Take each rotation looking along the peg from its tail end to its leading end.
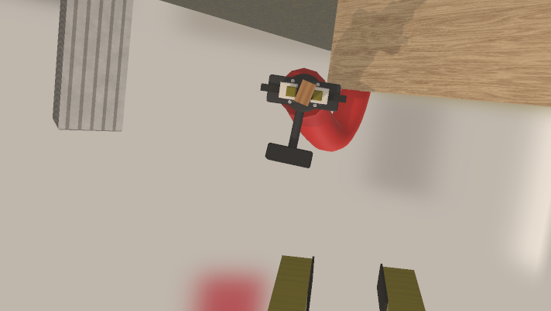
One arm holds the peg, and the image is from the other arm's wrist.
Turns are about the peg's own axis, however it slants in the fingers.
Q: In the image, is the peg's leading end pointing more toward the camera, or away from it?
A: Toward
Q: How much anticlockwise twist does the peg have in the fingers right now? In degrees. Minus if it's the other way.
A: +14
